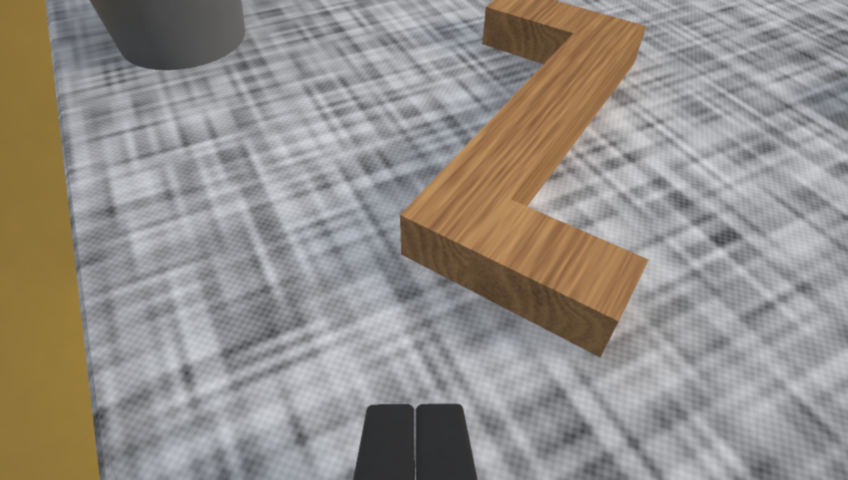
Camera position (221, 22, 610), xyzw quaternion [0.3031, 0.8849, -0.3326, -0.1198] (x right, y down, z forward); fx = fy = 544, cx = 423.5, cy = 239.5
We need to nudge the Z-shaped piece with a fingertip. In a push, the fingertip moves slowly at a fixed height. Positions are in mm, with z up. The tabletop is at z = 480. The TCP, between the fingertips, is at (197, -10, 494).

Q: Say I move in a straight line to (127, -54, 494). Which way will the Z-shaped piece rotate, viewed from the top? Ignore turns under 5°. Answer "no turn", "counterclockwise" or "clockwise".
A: no turn

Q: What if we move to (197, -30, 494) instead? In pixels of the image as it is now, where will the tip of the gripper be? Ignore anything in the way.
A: (363, 394)
